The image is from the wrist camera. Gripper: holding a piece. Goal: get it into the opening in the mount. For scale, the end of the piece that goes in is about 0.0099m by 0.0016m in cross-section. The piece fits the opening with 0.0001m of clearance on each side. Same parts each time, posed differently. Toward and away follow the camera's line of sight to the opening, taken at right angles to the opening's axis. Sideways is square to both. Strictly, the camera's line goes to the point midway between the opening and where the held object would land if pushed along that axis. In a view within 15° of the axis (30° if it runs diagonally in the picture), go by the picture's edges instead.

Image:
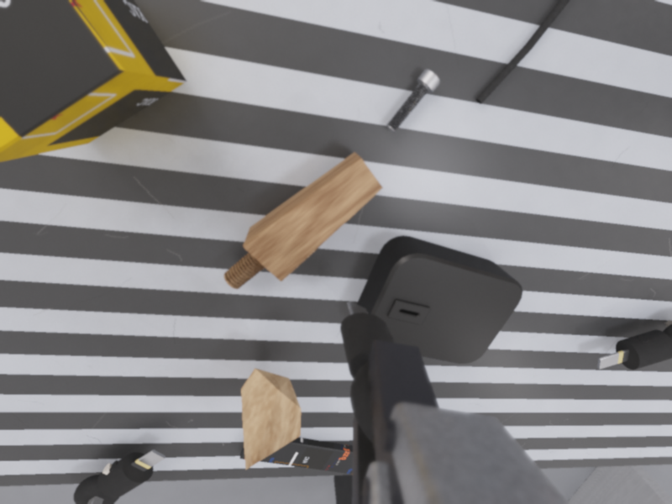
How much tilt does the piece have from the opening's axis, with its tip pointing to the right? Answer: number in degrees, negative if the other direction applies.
-2
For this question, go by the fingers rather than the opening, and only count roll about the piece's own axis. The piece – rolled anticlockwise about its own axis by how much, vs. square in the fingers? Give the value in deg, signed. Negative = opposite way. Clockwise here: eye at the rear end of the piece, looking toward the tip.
-22
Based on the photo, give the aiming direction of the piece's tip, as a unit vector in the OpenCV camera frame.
[-0.12, -0.39, 0.91]

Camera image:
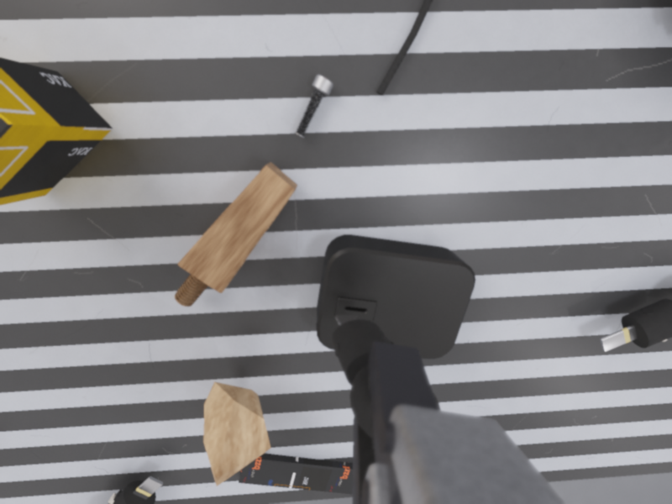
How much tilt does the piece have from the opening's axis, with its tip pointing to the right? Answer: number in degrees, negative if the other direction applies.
-11
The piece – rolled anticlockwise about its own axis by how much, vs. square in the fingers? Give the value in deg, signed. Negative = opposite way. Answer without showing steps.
-1
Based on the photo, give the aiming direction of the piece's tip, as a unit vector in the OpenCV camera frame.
[-0.23, -0.27, 0.93]

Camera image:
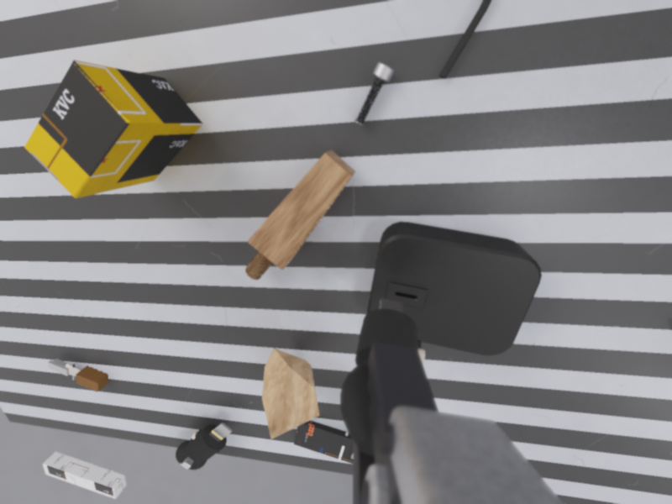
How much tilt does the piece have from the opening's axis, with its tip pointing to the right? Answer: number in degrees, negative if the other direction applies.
1
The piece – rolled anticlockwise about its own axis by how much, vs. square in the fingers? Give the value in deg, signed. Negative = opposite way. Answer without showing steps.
0
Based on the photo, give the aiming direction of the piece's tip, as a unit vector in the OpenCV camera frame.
[0.20, -0.40, 0.90]

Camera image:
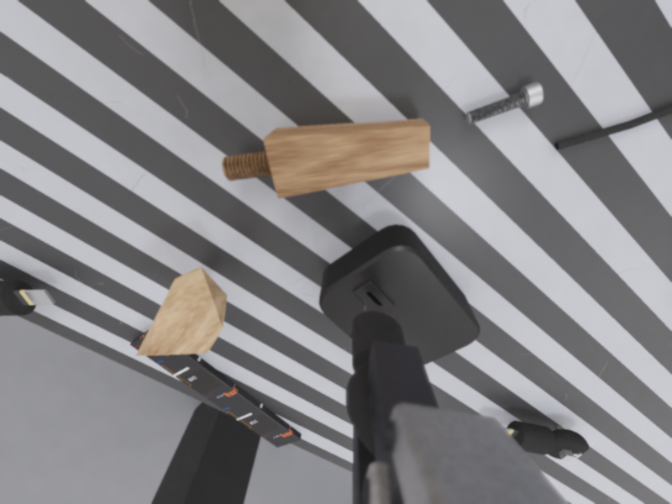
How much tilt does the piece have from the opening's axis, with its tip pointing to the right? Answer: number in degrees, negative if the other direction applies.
-1
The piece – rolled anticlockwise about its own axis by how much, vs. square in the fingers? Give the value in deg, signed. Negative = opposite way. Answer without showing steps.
-18
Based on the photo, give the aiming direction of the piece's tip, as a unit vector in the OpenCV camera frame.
[0.05, -0.39, 0.92]

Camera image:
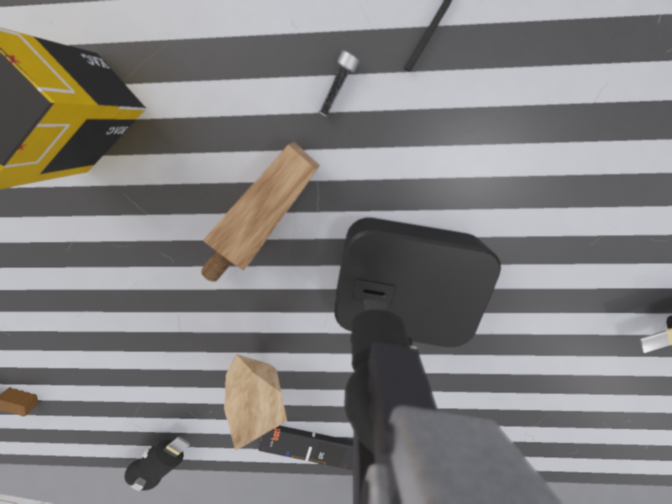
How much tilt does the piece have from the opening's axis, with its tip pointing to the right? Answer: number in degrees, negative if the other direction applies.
0
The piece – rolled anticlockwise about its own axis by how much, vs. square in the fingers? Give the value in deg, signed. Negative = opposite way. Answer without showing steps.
0
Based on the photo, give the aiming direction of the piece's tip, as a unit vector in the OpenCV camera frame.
[0.05, -0.39, 0.92]

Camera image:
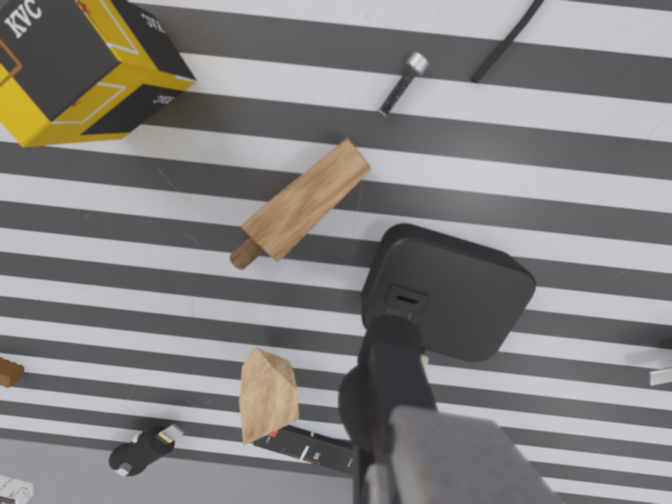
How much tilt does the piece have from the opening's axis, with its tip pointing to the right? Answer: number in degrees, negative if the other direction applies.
11
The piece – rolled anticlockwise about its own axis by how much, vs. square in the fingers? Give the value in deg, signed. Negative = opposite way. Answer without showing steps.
0
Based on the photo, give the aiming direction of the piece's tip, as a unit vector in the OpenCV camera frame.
[0.28, -0.31, 0.91]

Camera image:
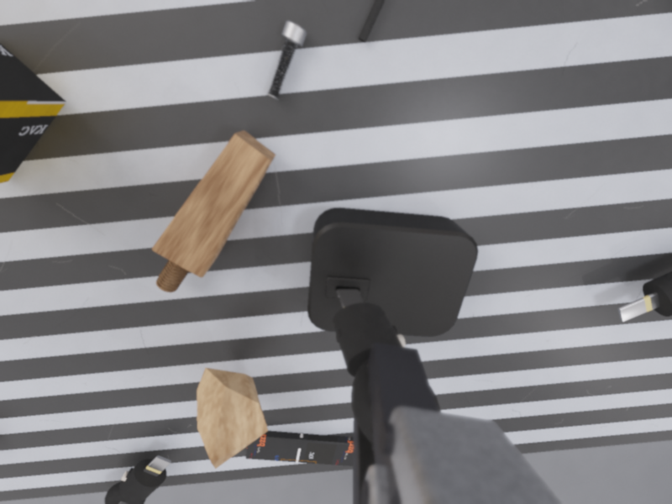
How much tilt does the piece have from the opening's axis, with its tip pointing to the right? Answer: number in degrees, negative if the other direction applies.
-10
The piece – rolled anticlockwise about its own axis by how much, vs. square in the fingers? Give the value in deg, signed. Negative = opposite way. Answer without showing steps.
1
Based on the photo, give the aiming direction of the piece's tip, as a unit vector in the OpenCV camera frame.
[-0.22, -0.50, 0.84]

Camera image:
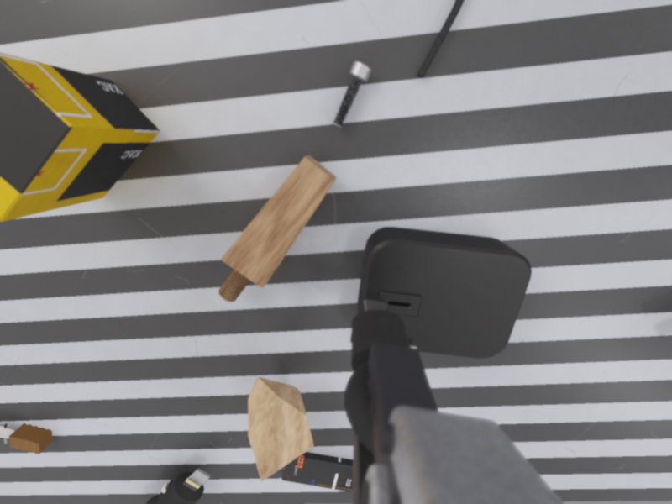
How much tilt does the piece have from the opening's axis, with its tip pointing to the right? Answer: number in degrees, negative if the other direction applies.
1
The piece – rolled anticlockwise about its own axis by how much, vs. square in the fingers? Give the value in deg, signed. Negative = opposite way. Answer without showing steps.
0
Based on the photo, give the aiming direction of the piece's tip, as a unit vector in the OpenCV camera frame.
[0.05, -0.39, 0.92]
